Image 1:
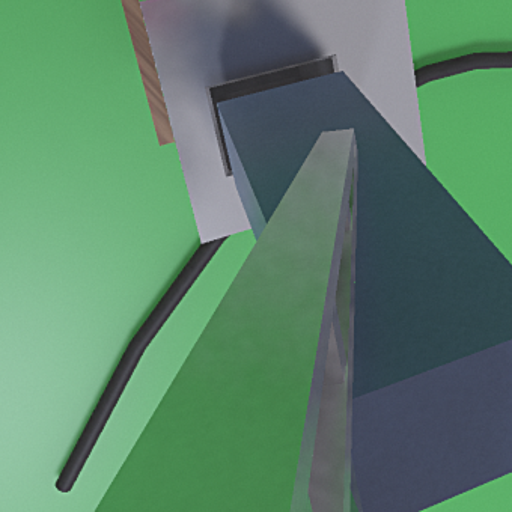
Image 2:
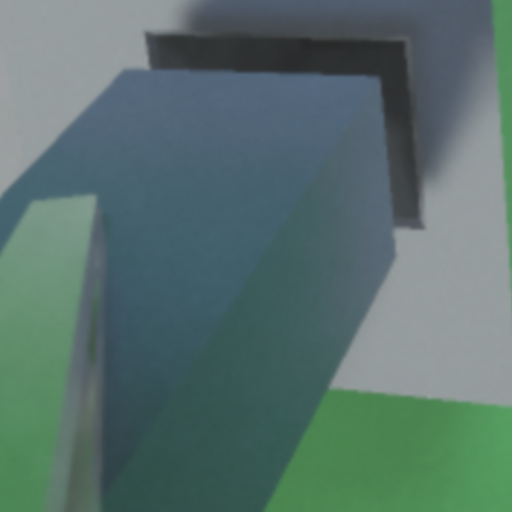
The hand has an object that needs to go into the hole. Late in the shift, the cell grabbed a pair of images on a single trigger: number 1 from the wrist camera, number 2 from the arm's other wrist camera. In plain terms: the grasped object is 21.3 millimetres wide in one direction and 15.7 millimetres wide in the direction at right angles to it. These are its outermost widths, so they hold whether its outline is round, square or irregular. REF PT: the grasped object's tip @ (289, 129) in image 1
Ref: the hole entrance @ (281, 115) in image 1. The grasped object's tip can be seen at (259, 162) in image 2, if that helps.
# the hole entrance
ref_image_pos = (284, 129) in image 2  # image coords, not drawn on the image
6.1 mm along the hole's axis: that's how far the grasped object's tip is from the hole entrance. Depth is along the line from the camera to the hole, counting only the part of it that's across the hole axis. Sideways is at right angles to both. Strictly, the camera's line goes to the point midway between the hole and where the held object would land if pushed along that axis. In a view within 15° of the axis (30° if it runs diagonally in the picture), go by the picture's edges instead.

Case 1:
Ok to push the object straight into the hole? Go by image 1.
Yes. It's lined up and straight, so slide it straight in.
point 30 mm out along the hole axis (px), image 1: (326, 193)
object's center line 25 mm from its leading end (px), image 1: (329, 197)
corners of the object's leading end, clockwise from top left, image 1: (216, 103), (342, 70), (356, 152), (236, 187)
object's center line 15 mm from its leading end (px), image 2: (192, 254)
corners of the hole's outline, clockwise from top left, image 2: (152, 37), (402, 44), (418, 222), (176, 206)
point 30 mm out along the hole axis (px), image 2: (147, 318)
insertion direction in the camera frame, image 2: [0.35, -0.39, 0.85]
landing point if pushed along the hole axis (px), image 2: (283, 129)
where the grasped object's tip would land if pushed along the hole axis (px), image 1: (281, 115)
